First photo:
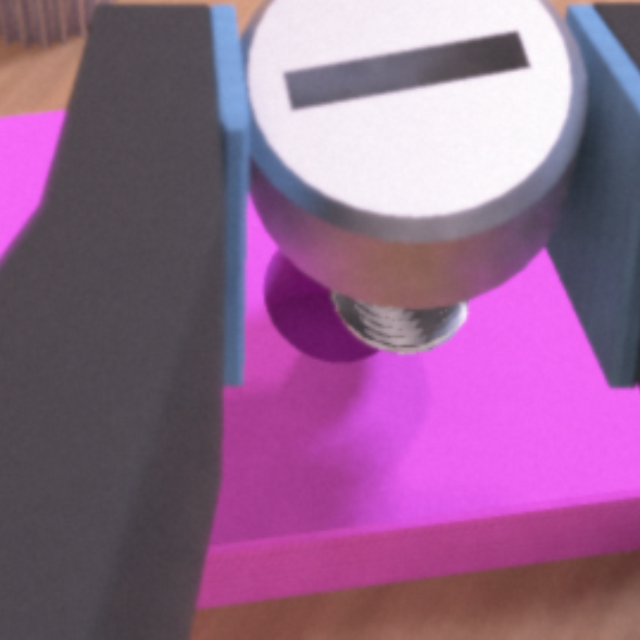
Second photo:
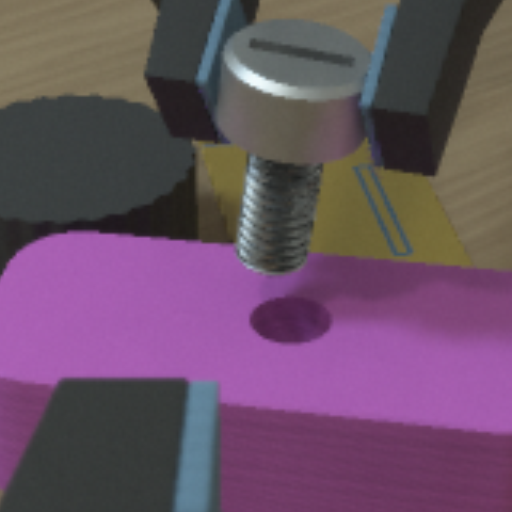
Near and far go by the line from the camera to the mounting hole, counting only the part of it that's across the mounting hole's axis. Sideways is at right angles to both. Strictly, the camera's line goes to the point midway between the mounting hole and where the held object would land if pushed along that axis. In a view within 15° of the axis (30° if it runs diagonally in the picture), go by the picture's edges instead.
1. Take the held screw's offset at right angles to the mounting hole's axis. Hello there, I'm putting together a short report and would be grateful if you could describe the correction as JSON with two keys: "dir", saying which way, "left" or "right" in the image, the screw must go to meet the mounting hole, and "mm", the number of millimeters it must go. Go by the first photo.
{"dir": "left", "mm": 5.3}
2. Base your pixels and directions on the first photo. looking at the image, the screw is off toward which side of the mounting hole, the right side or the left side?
the right side
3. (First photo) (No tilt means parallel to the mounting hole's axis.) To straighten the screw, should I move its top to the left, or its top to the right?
Top to the right
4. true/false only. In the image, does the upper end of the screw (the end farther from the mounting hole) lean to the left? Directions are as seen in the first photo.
true
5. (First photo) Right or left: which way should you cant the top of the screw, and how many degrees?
Right, 7.0 degrees
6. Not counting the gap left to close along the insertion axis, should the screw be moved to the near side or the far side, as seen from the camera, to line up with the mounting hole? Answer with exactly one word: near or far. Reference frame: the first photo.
far
